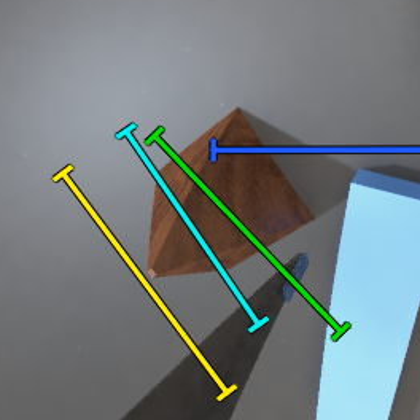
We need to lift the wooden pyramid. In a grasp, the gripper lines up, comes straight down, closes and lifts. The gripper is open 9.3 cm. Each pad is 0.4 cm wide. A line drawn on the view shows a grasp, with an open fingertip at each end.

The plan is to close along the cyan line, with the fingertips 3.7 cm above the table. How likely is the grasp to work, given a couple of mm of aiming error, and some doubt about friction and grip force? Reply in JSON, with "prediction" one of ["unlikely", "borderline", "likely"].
{"prediction": "likely"}
